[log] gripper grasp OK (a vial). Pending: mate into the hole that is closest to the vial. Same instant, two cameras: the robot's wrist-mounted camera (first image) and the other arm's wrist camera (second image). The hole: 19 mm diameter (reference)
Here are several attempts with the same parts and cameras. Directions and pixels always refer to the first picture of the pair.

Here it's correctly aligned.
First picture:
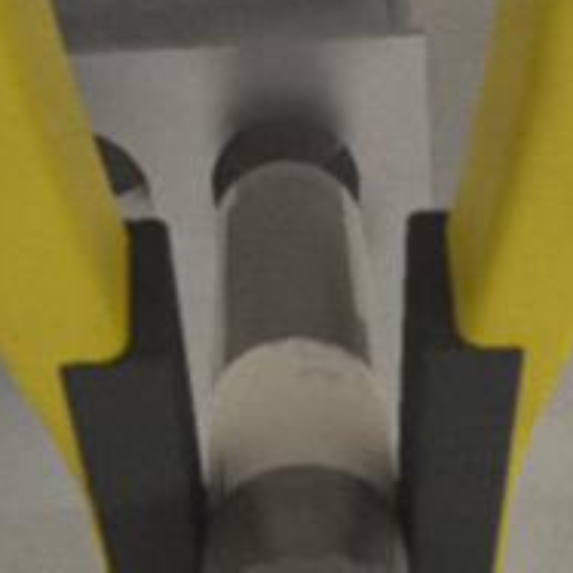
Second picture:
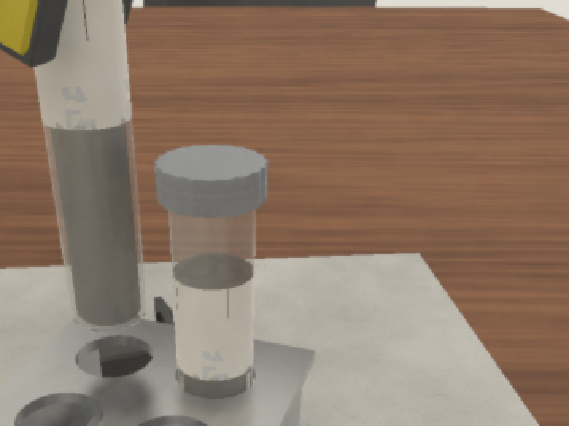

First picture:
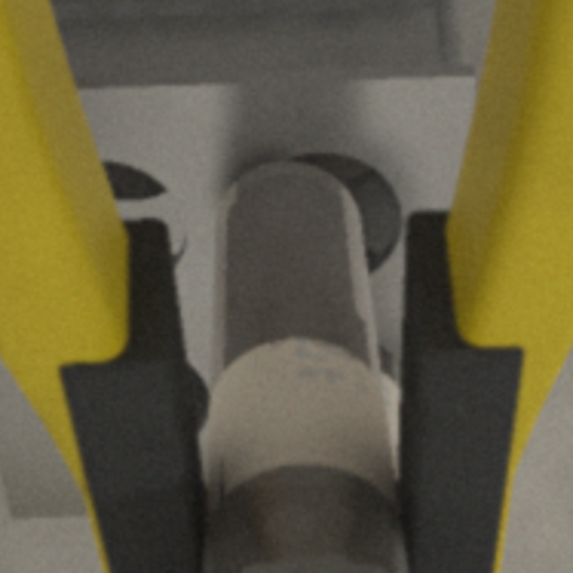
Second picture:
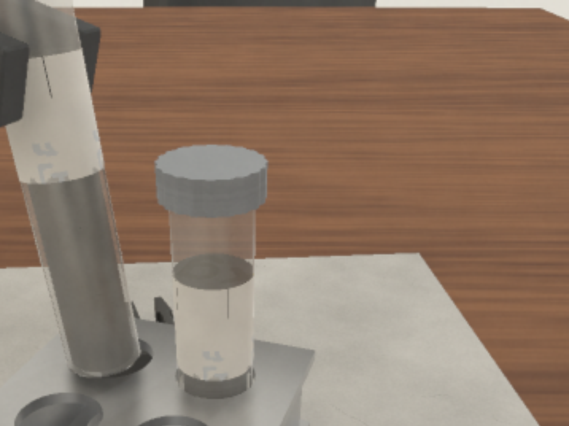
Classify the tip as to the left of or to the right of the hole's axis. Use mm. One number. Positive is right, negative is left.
-4.5

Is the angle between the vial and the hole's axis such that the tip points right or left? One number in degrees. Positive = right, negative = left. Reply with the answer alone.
-2

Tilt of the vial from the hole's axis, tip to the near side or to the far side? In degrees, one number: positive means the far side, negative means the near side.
7
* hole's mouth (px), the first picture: (325, 221)
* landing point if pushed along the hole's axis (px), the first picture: (288, 221)
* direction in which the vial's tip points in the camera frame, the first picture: [-0.12, -0.57, 0.81]

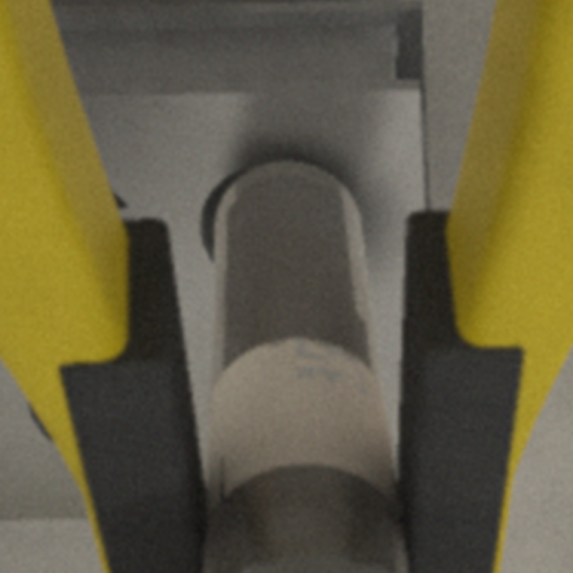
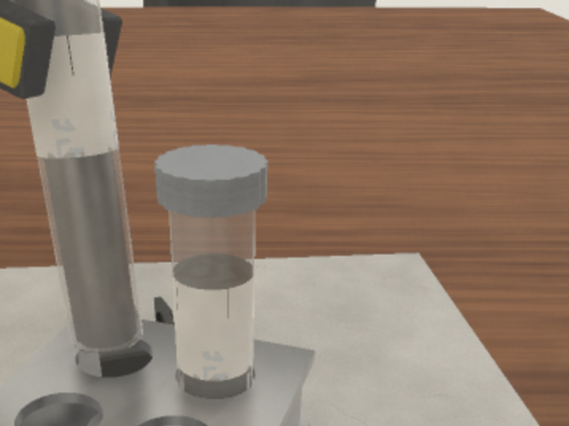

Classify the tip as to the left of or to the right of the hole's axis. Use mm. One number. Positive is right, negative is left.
1.3

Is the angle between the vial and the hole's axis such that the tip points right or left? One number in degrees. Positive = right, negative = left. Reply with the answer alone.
-5

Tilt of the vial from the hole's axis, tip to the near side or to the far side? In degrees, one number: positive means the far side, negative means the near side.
7
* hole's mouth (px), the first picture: (276, 232)
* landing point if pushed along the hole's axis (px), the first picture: (290, 214)
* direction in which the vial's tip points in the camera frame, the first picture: [-0.12, -0.57, 0.81]

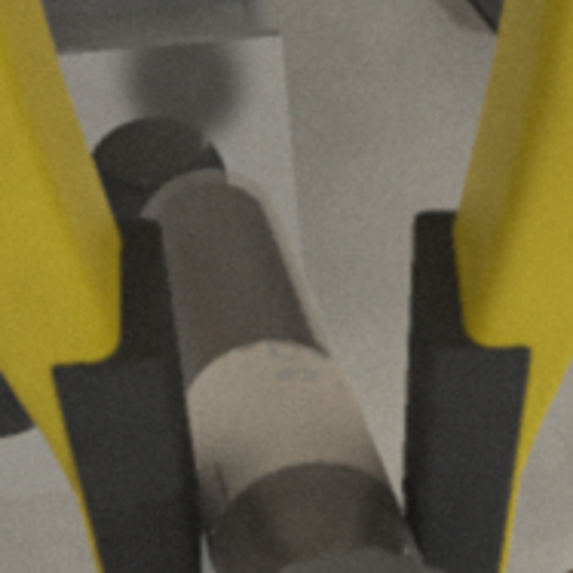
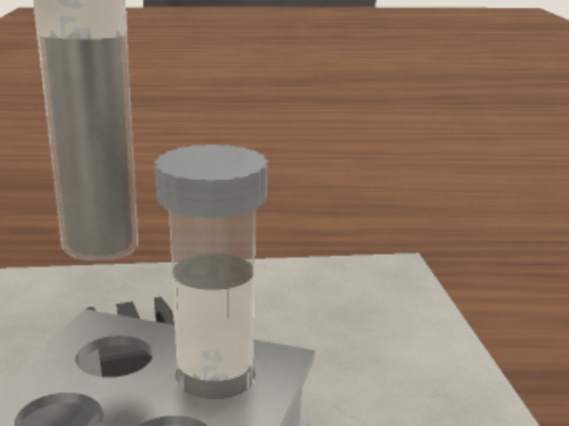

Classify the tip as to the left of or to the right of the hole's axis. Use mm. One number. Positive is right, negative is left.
5.7

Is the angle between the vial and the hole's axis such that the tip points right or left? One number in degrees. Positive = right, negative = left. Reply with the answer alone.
-3
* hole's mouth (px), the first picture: (156, 185)
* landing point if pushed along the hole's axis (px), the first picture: (195, 154)
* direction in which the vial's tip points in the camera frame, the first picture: [-0.27, -0.55, 0.79]

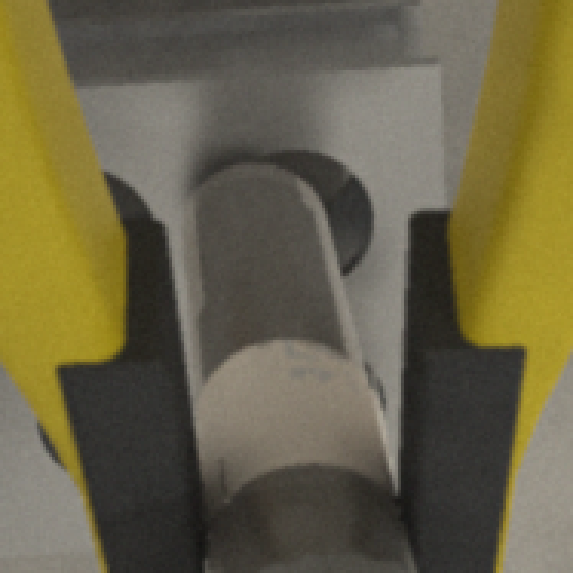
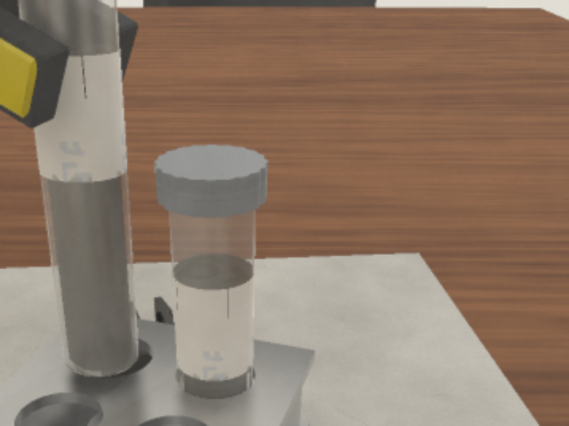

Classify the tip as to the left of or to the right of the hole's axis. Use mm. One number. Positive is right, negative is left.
-5.3

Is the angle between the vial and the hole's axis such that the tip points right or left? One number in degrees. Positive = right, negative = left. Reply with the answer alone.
-3

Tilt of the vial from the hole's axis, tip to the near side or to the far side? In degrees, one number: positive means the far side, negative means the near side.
0
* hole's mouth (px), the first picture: (296, 222)
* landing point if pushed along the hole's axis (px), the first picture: (253, 221)
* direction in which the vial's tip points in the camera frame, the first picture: [-0.19, -0.57, 0.80]
